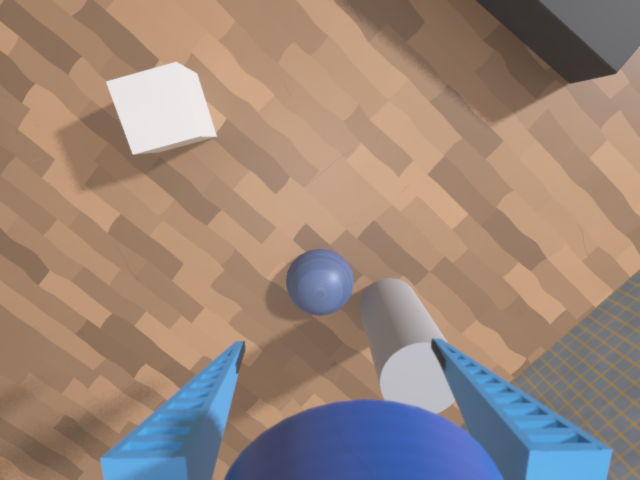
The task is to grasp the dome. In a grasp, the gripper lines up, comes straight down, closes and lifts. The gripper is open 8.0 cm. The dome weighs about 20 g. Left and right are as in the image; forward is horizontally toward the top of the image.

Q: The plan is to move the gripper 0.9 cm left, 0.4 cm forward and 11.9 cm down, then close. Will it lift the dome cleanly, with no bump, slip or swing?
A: No

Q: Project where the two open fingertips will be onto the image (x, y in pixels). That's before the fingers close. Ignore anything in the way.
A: (259, 257) and (371, 256)

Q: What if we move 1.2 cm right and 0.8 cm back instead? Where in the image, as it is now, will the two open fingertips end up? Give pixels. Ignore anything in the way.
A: (272, 363) and (456, 360)

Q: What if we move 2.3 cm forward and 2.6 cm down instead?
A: (252, 275) and (419, 273)

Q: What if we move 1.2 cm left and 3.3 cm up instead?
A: (195, 393) and (423, 390)

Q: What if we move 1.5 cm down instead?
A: (250, 329) and (422, 327)

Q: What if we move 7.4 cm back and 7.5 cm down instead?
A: (269, 390) and (390, 389)

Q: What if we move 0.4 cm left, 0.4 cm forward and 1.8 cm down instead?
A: (243, 319) and (413, 317)

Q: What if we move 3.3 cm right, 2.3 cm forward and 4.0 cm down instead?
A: (320, 265) and (475, 263)
